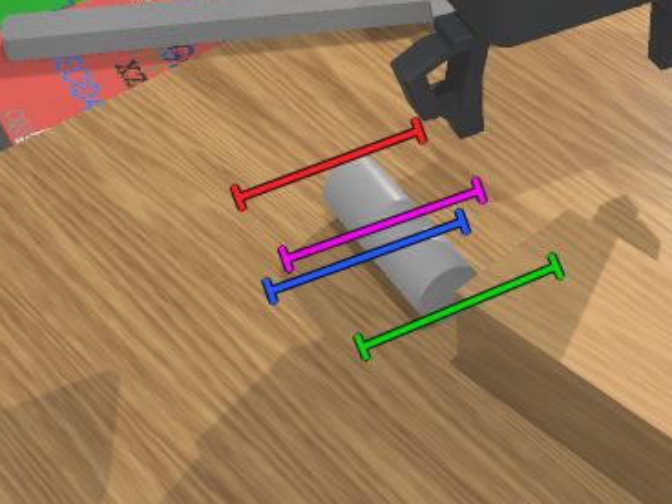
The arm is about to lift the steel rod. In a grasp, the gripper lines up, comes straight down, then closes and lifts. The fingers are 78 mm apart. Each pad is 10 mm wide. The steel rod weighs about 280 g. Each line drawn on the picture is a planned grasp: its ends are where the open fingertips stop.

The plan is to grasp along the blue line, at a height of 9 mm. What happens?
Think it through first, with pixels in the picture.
Open fingertips: [269, 291] and [462, 221]
Way in: clear.
The fingers overlap it by 17 mm from their tips.
Width at the pads: 24 mm
Once gripped, the pads press on it head-on.
Weight: about 280 g
Center of mass: [398, 237], 0 mm horizontally from the middle of where it's gripped
The pads can hold that.
Answer: It's held firmly, and lifts cleanly.
